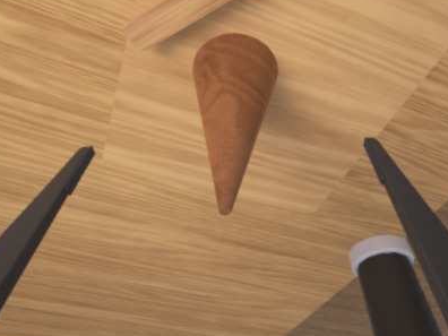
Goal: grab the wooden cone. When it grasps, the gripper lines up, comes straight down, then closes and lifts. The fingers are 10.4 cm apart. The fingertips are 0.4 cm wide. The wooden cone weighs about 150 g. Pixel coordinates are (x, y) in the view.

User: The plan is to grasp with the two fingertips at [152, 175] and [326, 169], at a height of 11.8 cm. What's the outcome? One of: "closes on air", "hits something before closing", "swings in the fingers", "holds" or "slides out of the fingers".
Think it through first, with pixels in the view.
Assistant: Way in: clear.
The fingers overlap it by 2.5 cm from their tips.
Width at the pads: 1.9 cm
Once gripped, the pads press on it about 15° from head-on.
Weight: about 150 g
Center of mass: [233, 96], 0.1 cm horizontally from the middle of where it's gripped
The pads can hold that.
Answer: holds
